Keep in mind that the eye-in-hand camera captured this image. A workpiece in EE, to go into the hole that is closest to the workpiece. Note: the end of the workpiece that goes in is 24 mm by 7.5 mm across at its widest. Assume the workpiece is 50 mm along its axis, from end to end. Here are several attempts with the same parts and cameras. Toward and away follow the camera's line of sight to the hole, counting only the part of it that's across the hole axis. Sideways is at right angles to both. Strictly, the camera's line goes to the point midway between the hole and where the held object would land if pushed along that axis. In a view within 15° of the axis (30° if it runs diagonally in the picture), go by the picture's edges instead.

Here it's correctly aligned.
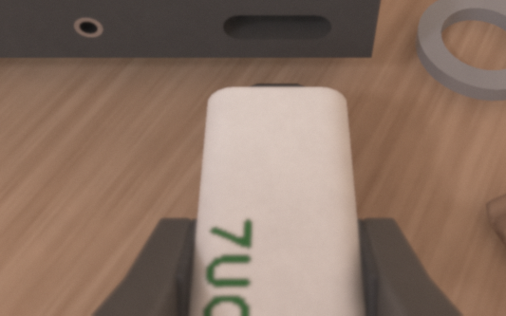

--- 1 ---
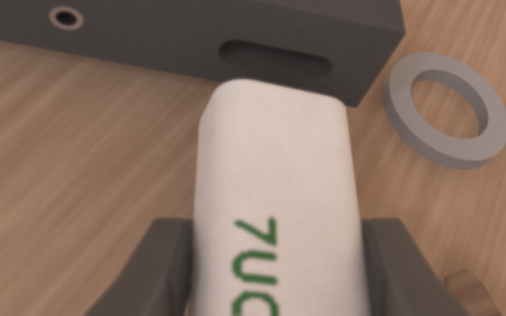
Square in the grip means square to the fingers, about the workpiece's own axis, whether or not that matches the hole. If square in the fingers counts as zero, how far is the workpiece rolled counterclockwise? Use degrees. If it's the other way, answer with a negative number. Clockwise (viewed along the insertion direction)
-21
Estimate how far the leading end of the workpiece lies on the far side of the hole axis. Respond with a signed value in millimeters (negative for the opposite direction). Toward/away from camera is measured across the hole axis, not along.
3.4
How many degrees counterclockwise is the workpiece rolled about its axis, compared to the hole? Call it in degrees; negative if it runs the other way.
-4
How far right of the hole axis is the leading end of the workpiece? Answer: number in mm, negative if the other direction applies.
-0.9
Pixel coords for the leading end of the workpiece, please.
[271, 88]
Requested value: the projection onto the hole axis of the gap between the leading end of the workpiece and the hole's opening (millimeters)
4.6

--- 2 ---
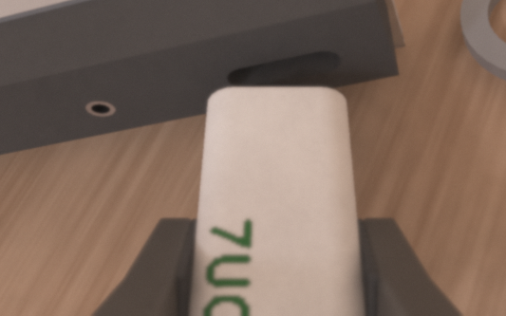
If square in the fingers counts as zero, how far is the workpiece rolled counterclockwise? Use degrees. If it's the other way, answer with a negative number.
0
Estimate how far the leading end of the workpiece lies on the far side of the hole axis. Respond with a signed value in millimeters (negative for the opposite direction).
2.4
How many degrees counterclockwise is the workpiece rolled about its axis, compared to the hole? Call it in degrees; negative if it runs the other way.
-18
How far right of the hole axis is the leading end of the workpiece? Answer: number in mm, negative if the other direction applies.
-1.5
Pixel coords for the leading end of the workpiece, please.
[277, 88]
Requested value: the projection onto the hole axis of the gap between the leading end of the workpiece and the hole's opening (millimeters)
2.8

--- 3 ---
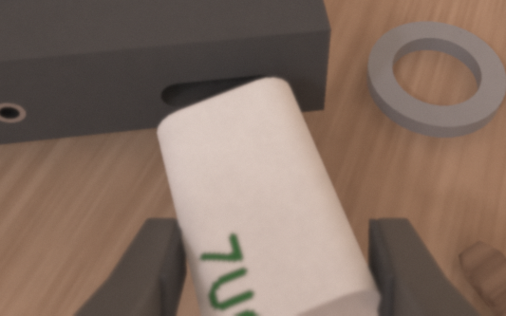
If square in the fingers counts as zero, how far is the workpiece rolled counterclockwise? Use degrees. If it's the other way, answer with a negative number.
11
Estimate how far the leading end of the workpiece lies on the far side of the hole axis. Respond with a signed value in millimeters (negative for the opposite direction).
0.1
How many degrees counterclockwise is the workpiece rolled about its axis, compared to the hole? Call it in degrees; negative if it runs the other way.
11
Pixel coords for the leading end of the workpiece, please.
[220, 95]
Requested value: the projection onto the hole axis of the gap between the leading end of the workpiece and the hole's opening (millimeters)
1.1

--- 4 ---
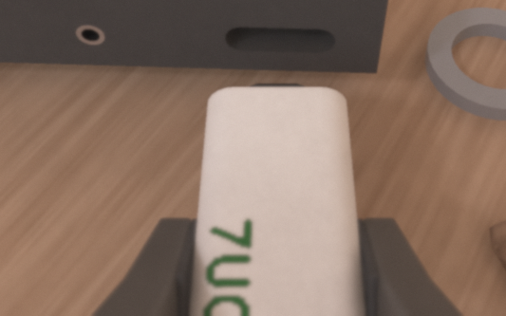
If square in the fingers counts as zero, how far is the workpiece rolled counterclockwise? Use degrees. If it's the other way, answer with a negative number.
0
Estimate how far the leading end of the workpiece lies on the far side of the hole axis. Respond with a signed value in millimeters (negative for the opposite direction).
-0.1
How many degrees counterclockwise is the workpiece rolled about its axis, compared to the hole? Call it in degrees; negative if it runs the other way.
-1
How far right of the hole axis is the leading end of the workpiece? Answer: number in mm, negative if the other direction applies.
0.0
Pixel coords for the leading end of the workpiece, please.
[277, 88]
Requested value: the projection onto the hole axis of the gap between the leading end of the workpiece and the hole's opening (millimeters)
13.6

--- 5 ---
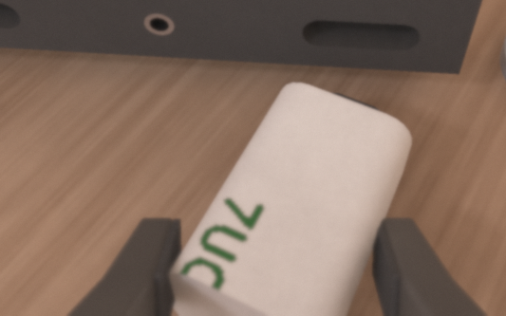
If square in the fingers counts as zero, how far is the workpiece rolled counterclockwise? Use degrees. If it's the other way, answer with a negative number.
-2
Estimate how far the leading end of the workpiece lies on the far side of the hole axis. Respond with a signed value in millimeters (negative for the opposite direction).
8.4
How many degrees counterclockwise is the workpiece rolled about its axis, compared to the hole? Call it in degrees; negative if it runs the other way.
-1
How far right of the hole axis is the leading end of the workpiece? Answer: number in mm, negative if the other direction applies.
-1.2
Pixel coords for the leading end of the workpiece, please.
[355, 104]
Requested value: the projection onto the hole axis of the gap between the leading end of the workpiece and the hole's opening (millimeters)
11.6

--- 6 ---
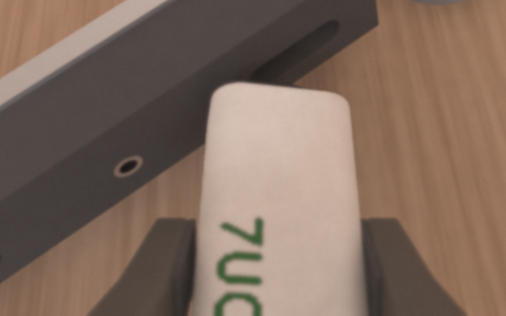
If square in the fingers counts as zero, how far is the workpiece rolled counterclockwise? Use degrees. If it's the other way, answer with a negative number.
-10
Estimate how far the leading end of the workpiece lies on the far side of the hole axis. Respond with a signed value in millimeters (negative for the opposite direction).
-5.0
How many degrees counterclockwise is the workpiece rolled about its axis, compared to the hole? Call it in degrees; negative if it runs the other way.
-23
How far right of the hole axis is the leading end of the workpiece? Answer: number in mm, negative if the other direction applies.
-7.5
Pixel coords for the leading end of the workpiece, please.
[277, 88]
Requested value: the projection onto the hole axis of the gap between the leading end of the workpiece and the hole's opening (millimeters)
6.6

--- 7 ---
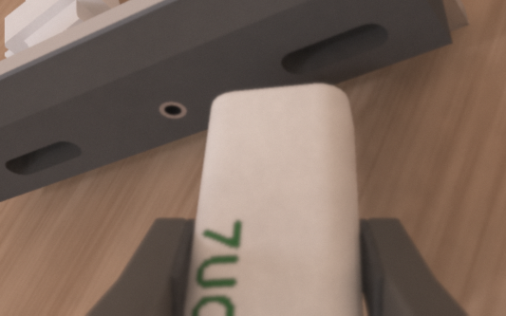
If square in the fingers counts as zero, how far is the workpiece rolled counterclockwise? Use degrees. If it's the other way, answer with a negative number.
11
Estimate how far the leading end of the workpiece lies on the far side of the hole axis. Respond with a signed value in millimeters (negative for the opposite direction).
3.5
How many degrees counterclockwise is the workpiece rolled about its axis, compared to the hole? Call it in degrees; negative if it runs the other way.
-20
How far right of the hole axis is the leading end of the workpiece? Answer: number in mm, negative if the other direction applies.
-10.3
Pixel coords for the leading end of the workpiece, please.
[285, 89]
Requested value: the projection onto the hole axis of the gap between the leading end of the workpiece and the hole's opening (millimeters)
7.6
